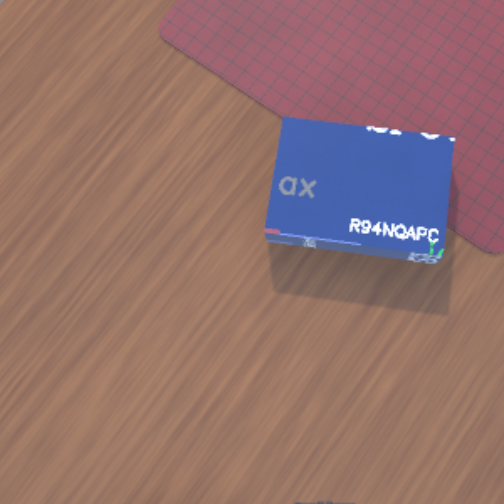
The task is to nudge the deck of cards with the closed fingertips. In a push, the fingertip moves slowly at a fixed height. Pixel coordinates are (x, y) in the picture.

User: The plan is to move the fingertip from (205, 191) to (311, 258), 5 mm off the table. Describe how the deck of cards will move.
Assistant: It slides, and turns counterclockwise by about 30° (seen from above).
